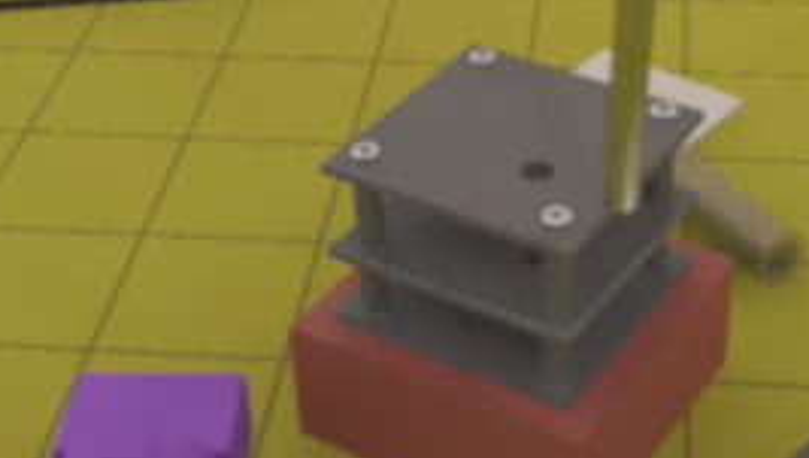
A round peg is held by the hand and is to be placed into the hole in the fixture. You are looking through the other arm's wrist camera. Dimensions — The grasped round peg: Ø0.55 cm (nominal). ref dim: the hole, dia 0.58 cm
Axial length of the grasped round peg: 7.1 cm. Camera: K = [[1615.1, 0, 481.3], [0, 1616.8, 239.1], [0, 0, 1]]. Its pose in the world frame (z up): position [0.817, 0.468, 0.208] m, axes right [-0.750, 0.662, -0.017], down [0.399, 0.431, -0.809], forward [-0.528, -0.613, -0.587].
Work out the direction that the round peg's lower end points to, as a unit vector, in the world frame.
[0.04, -0.01, -1.00]
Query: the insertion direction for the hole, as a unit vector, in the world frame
[0.00, 0.00, -1.00]
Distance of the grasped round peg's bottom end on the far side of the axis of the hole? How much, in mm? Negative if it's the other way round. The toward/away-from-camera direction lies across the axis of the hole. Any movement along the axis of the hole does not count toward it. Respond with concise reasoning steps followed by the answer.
Lower end at (619, 206), hole at (537, 171)
Gap along the axis ≈ 11.8 mm
Pushed straight in, it lands at (616, 270)
Its miss has a component of 97.4 px nearer to the camera
Scale that way ≈ 3.63 px/mm
Offset = 97.4 / 3.63 = 26.8 mm
Final answer: -26.8
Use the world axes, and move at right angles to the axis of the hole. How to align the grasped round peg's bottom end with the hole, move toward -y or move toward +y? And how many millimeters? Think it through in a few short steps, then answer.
Move to the right ≈ -12.9 mm, along [-0.71, 0.70, 0.00]
Move further from the camera ≈ 26.8 mm, along [-0.70, -0.71, 0.00]
y: -12.9 × 0.7 + 26.8 × -0.71 = -28.1 mm
Final answer: -y, 28.1 mm
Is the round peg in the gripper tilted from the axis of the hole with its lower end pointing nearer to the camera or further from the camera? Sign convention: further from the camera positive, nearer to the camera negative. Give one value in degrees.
-1
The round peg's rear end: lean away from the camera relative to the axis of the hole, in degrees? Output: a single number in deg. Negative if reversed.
1
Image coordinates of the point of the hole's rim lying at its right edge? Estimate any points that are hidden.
(554, 171)
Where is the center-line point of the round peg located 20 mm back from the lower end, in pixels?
(628, 88)
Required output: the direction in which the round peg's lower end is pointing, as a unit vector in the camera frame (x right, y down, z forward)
[-0.02, 0.82, 0.58]
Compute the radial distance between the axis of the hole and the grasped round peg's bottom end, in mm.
29.7 mm
